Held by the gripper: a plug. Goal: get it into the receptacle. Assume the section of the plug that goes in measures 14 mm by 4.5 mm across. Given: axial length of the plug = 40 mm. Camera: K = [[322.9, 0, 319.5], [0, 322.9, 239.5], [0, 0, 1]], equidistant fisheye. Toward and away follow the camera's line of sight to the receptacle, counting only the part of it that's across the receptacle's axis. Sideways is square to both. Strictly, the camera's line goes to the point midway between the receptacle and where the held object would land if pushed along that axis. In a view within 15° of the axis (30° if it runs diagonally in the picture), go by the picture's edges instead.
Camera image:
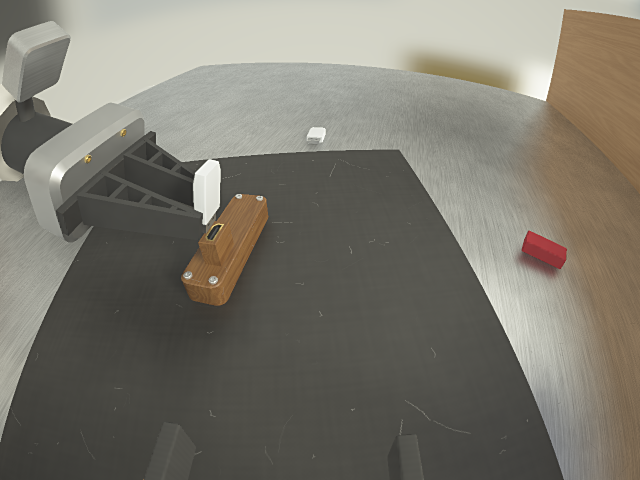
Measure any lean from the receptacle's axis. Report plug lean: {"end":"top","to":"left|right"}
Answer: {"end":"top","to":"right"}

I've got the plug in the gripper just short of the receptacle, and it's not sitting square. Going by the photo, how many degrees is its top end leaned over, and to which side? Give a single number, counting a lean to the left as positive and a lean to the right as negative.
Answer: -10°

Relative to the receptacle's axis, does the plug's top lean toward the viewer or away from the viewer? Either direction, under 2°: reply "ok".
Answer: toward

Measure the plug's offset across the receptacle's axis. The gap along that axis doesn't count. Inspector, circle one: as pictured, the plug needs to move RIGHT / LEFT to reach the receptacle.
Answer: Right

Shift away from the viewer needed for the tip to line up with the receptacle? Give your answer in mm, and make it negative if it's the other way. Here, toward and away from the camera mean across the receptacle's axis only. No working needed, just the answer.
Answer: 1.4

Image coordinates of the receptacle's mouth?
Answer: (213,231)

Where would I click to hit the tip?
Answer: (207,225)

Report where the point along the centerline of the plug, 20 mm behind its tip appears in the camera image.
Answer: (207,198)

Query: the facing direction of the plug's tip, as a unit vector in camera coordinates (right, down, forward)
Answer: [-0.21, 0.72, 0.67]

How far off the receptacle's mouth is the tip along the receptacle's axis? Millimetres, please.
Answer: 6.8 mm

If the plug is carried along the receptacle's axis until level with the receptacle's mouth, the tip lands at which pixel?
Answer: (210,234)

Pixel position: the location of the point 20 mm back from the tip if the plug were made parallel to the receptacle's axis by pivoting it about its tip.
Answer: (200,197)

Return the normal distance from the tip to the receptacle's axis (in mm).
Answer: 2.9 mm
